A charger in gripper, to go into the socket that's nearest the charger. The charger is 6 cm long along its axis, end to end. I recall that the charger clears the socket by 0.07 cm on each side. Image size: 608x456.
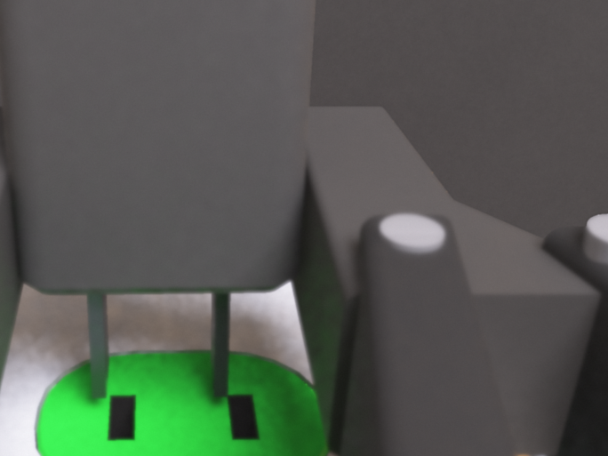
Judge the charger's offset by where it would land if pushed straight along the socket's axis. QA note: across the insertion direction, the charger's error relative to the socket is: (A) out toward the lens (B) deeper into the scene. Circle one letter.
B
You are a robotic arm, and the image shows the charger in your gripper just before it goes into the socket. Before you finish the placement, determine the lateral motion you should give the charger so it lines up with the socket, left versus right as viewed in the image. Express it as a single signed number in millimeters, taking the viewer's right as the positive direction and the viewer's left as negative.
+2.4 mm
